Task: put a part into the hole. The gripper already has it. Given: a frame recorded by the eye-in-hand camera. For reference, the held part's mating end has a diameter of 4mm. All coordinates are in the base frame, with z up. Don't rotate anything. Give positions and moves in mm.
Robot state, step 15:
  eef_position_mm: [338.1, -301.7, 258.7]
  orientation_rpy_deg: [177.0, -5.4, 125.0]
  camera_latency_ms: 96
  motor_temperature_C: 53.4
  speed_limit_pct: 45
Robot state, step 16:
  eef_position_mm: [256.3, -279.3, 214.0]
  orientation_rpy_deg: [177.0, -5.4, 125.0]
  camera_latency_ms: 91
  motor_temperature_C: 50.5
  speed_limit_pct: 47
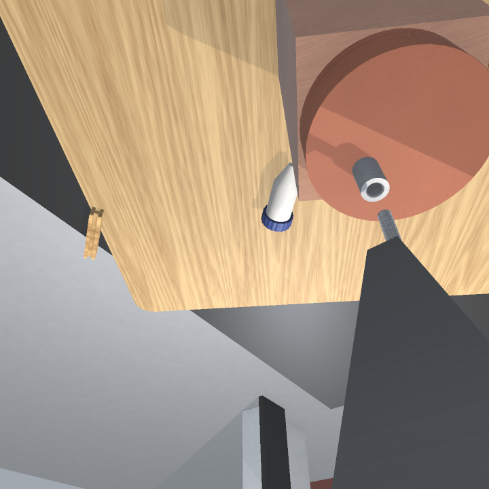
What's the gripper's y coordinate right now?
-279.3

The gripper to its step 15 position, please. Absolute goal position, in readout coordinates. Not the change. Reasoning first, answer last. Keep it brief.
Now at [256.3, -279.3, 214.0]
Move by [81.8, -22.4, 44.7]
x: 256.3 + 81.8 = 338.1
y: -279.3 - 22.4 = -301.7
z: 214.0 + 44.7 = 258.7
Answer: [338.1, -301.7, 258.7]

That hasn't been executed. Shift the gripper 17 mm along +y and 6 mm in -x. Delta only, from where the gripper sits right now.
[-6.0, 17.0, 0.0]
